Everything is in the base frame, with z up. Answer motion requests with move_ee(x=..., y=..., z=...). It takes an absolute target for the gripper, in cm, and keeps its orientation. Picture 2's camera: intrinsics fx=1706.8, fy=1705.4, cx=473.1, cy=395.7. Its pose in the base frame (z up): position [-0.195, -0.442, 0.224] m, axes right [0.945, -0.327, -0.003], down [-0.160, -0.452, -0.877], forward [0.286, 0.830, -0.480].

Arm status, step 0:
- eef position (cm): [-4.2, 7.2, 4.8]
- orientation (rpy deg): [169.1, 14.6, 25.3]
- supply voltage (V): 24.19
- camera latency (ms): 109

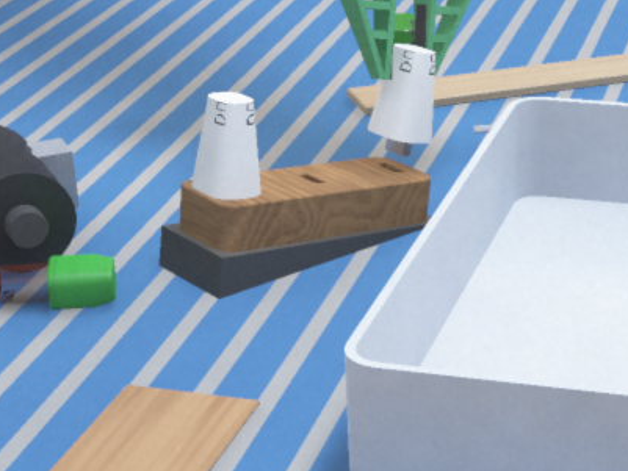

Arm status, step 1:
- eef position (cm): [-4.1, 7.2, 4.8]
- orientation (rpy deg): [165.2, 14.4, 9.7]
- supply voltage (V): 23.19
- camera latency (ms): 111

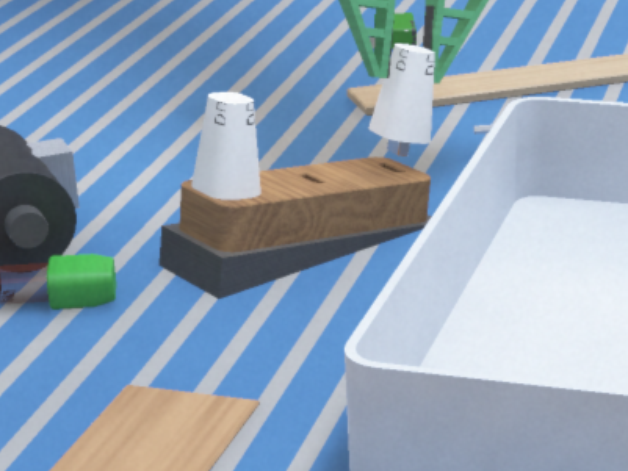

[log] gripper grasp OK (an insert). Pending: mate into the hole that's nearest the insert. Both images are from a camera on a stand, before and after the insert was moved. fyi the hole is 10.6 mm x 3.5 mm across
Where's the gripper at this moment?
[-4.1, 7.2, 4.8]
